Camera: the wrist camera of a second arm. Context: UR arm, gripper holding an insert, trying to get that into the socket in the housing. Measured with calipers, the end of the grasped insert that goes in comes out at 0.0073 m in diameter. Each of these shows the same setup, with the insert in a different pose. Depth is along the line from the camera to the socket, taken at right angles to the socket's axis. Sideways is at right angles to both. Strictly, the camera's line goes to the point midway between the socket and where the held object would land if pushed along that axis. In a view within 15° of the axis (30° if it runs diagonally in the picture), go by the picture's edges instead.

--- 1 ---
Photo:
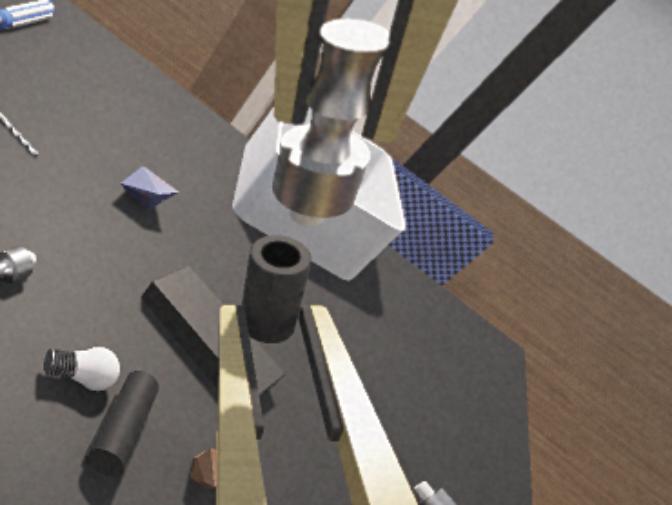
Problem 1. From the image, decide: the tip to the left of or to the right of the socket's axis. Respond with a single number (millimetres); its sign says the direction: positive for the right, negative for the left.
+3.6
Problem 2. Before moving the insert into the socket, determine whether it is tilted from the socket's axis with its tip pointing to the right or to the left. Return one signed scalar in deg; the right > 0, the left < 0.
-2
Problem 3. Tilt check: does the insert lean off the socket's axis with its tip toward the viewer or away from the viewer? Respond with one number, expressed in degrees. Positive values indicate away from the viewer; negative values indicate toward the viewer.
+1
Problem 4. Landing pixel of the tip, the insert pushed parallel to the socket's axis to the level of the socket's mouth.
[297, 254]
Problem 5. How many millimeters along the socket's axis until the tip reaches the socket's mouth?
11.5 mm

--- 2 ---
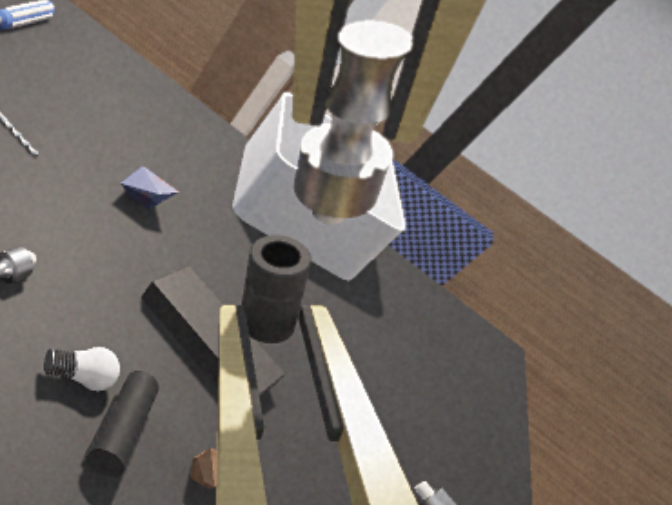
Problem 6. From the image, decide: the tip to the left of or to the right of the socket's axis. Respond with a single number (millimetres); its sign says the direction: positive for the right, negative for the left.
+7.9
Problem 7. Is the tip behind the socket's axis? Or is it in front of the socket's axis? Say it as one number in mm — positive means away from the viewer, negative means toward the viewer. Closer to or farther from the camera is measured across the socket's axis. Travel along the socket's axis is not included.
+3.0
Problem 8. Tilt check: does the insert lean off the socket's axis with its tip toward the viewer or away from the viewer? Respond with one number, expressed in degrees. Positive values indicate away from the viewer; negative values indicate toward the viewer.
+5
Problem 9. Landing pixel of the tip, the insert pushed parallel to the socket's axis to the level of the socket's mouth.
[318, 253]
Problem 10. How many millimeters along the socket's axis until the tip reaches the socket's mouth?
11.7 mm

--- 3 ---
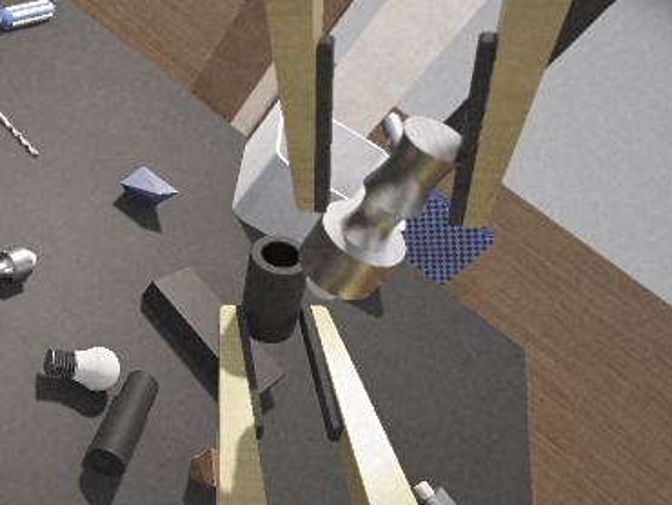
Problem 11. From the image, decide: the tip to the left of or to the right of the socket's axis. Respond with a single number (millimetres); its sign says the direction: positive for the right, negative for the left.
+9.8
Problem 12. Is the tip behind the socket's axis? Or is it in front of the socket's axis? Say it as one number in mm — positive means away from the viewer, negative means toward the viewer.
-7.9
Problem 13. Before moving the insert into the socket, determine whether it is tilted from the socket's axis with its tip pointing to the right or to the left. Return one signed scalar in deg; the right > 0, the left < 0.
-16
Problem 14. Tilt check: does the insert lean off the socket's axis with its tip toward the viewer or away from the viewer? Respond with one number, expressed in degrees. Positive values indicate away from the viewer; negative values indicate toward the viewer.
0
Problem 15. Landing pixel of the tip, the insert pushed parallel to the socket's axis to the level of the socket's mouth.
[321, 289]
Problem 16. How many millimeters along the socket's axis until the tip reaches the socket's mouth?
1.1 mm

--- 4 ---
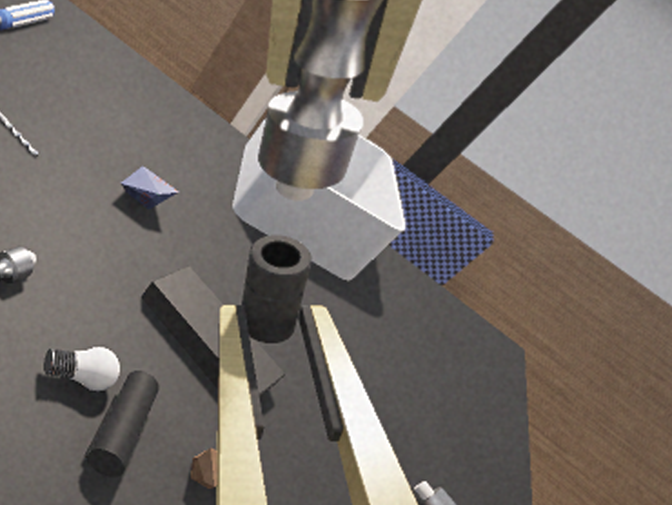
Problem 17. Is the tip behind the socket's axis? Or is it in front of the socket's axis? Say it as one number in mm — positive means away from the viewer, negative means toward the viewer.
-3.7
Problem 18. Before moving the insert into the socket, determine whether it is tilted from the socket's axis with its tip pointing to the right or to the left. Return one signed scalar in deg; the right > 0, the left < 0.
-3
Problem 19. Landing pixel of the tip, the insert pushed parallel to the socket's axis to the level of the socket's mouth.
[278, 265]
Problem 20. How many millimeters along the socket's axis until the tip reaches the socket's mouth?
20.8 mm

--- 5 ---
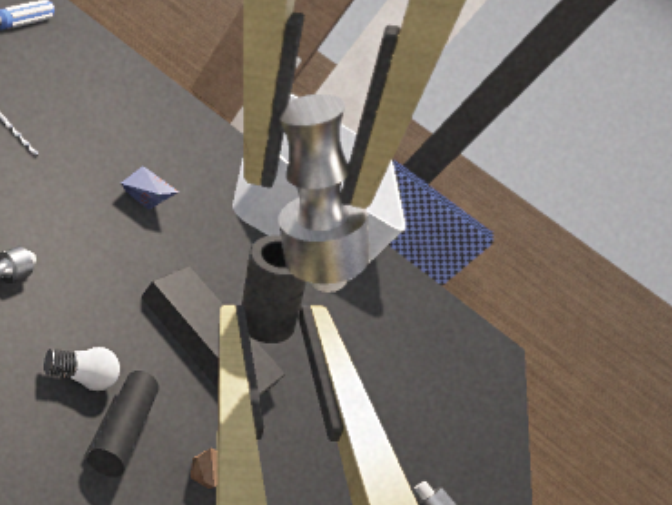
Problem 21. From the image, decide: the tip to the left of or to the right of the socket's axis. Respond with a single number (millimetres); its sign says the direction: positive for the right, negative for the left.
+11.0
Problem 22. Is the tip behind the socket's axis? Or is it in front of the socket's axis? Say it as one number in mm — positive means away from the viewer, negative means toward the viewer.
-5.9
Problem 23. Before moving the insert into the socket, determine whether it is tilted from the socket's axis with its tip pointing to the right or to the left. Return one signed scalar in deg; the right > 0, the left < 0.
+15
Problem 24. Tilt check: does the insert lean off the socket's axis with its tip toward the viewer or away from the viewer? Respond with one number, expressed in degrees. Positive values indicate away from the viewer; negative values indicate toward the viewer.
-1
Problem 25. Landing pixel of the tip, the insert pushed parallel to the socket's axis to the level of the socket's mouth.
[327, 284]
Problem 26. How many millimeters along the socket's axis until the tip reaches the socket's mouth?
1.1 mm

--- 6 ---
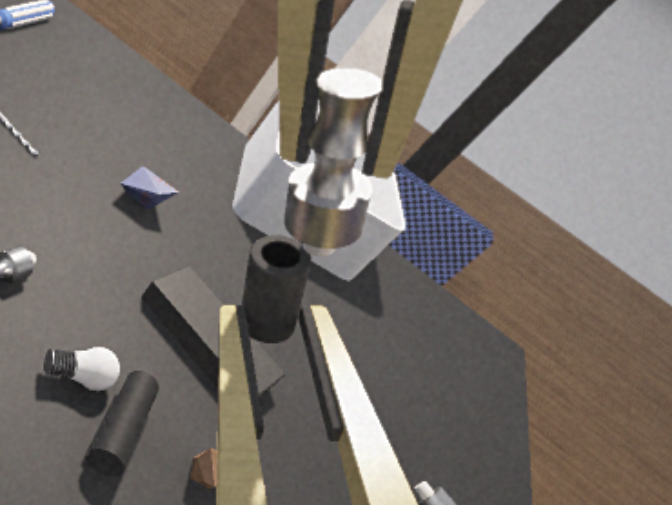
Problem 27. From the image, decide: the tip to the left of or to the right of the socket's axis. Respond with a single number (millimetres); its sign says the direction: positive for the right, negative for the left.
+7.5
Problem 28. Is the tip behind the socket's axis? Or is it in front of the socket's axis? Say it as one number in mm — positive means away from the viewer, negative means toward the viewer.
+5.0
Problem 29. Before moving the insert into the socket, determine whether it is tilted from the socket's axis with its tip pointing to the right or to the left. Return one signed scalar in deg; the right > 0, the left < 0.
+3
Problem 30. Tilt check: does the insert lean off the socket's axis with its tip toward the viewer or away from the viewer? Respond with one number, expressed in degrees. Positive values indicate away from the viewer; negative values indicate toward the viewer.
0
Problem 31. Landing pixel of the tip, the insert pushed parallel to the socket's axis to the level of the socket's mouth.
[318, 247]
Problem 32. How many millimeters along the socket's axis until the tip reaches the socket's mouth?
0.3 mm

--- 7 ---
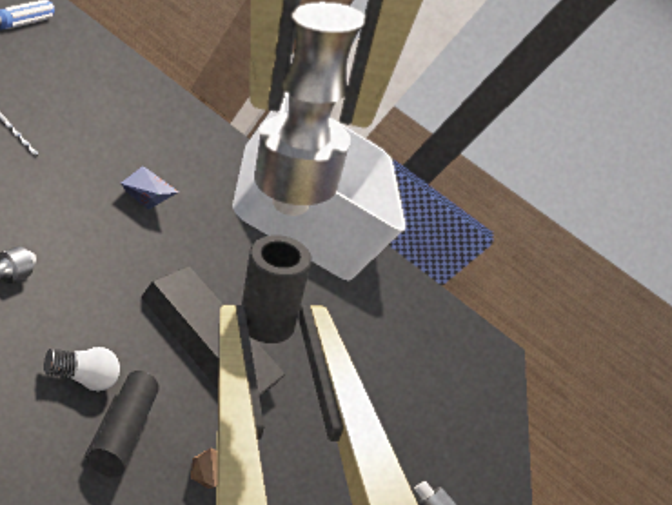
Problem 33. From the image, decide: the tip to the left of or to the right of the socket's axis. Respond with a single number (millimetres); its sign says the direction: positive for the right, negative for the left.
0.0
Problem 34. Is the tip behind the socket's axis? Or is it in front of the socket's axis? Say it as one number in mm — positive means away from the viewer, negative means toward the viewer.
0.0
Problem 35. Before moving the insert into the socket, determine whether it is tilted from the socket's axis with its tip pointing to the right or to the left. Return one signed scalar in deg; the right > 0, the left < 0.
0
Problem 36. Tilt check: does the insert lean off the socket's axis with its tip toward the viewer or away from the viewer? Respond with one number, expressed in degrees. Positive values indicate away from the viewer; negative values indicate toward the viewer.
0
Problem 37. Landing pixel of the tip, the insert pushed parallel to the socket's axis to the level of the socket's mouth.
[280, 254]
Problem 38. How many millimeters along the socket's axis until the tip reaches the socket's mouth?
14.0 mm

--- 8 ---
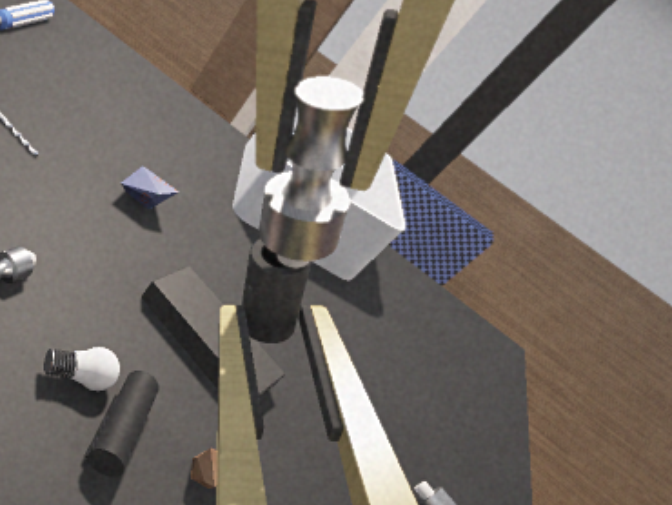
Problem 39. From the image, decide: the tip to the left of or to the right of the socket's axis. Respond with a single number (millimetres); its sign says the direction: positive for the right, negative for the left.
+2.7
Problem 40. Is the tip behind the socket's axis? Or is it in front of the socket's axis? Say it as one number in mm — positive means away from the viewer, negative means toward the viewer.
-1.1
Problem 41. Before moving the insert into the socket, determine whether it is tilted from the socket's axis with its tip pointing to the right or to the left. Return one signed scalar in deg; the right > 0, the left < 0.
0
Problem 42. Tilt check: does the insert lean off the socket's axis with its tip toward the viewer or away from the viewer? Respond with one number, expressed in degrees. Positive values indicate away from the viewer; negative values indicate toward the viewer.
0
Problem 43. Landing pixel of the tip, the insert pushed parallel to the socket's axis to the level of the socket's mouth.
[292, 260]
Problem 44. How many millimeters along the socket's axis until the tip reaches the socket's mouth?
1.1 mm
